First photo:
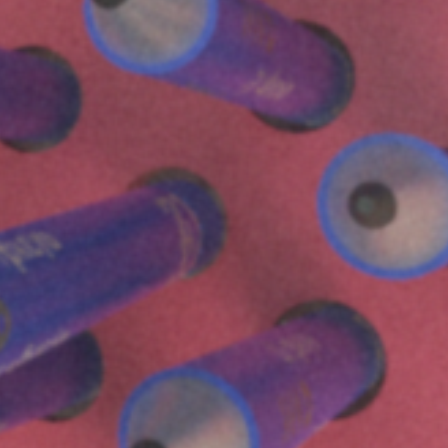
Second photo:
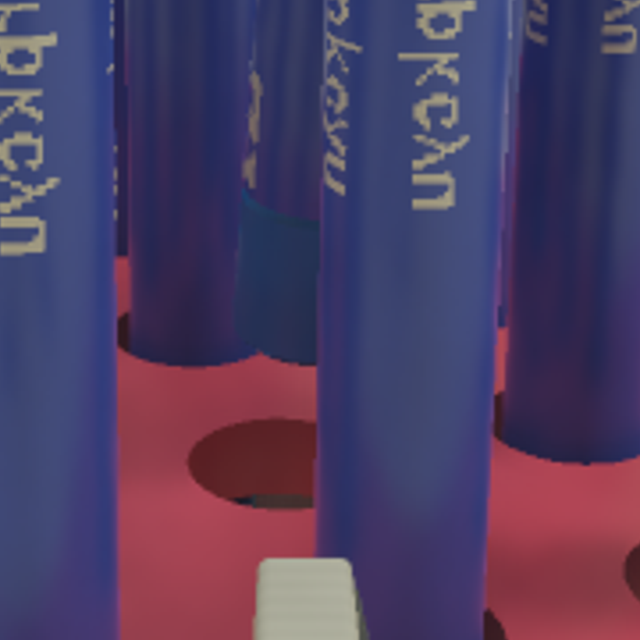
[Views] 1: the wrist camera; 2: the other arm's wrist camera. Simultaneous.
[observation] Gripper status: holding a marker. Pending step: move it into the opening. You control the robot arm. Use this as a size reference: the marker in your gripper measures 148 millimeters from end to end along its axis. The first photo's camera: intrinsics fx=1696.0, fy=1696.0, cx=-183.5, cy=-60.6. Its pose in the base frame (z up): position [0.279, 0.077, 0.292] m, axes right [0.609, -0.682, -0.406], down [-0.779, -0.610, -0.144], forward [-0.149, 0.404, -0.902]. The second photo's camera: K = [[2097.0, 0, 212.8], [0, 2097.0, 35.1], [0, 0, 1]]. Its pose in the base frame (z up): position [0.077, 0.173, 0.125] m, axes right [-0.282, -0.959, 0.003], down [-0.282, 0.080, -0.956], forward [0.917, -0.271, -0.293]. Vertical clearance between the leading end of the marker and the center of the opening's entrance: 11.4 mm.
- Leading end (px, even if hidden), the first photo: (178, 225)
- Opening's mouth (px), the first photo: (171, 223)
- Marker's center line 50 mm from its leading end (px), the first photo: (76, 267)
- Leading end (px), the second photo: (304, 334)
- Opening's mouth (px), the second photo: (281, 462)
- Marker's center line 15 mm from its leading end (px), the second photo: (318, 185)
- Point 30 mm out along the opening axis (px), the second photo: (285, 152)
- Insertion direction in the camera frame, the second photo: [0.00, 0.96, 0.29]
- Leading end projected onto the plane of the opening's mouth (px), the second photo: (302, 447)
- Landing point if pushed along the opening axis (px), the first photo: (194, 224)
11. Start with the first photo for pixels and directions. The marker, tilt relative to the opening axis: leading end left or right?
Right
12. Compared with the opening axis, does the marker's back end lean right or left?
Left
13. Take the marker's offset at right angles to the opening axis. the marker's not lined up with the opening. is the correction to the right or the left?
to the left
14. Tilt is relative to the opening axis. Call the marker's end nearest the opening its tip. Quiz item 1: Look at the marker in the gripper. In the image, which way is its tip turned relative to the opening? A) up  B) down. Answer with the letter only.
A
